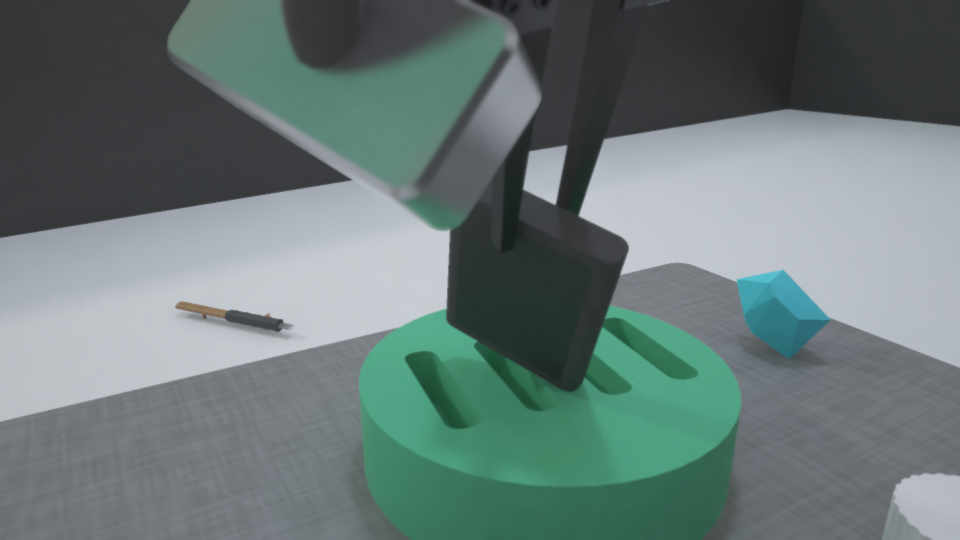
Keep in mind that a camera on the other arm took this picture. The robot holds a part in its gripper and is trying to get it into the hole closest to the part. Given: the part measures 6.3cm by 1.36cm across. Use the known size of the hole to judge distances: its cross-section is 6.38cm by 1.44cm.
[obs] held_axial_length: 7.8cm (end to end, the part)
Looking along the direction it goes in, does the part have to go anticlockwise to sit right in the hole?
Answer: No
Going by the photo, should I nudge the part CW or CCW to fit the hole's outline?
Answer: Nudge it 36° CW.
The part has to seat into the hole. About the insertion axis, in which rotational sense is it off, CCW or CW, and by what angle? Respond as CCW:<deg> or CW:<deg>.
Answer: CCW:36
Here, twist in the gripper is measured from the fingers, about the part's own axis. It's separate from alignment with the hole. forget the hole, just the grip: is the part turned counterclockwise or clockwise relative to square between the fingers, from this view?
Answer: counterclockwise
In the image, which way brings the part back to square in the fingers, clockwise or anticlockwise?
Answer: clockwise
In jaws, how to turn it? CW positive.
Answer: +30°
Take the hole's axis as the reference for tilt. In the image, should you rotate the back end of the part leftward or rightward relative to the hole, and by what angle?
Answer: Leftward, 5°
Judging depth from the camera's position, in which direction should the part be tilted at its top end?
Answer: Away from the camera's position
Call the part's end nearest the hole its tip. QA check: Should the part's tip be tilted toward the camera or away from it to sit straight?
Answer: The tip should be tilted 30° toward the camera.
